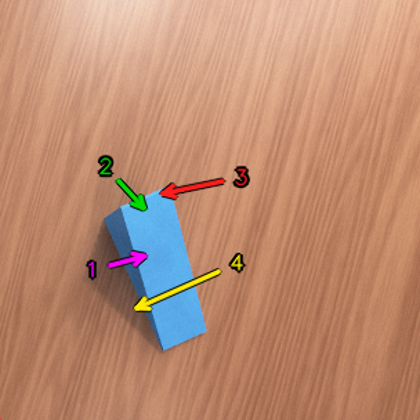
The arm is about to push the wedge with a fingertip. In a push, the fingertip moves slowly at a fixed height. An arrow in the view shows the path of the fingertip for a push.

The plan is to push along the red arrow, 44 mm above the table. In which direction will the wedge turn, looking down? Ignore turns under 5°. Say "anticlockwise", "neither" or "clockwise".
anticlockwise

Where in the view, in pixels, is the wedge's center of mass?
[152, 253]

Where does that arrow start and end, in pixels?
From [222, 181] to [163, 193]
